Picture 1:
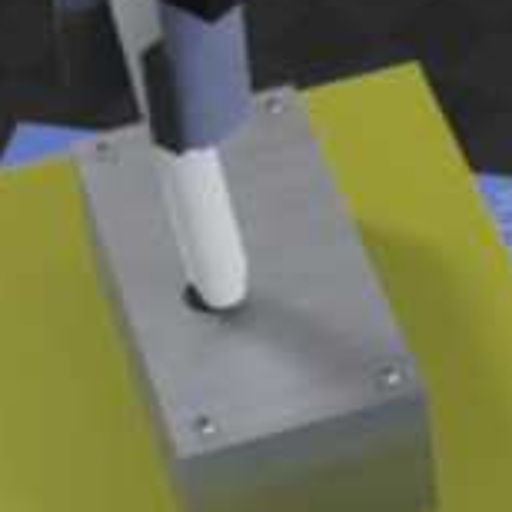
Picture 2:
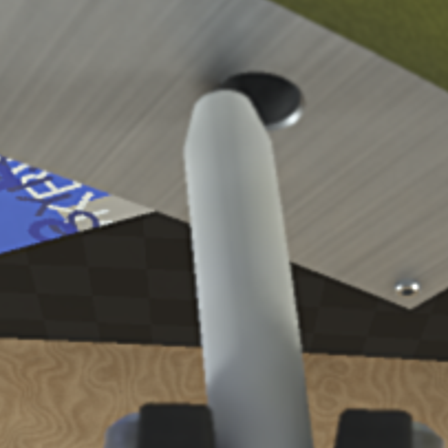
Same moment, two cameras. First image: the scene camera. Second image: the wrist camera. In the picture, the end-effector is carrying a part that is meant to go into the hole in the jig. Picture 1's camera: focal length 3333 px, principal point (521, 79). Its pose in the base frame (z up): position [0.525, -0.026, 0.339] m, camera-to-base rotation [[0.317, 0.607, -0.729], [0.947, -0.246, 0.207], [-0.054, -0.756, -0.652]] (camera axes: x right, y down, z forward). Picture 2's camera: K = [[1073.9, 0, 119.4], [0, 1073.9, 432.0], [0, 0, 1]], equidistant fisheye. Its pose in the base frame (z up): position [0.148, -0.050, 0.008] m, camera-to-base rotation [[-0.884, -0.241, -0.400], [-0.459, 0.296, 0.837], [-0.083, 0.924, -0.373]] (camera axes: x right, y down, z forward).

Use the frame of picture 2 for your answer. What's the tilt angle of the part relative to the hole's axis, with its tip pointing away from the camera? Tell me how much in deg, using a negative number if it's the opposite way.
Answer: 1

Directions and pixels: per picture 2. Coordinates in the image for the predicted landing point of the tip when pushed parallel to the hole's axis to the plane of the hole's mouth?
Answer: (223, 95)

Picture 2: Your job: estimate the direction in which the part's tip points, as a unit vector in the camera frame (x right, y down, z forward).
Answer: [-0.05, -0.92, 0.39]

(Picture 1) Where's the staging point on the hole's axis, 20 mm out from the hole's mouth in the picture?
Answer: (200, 209)

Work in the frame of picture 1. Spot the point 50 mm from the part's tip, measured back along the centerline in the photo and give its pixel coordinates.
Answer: (162, 72)

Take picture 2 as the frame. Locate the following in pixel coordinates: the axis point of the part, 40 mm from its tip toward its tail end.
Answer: (258, 408)

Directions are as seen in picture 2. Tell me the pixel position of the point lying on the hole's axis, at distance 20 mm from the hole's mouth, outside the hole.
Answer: (254, 237)

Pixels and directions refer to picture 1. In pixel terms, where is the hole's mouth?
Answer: (213, 290)

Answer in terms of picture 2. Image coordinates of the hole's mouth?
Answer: (257, 102)

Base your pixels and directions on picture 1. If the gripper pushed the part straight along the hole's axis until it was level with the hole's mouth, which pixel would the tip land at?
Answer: (226, 303)

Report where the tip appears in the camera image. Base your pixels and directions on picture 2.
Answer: (222, 109)

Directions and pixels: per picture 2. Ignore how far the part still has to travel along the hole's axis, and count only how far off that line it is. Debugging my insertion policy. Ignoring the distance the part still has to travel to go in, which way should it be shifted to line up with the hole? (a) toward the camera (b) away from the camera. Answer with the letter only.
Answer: b

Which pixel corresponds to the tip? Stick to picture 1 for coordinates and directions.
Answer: (224, 295)
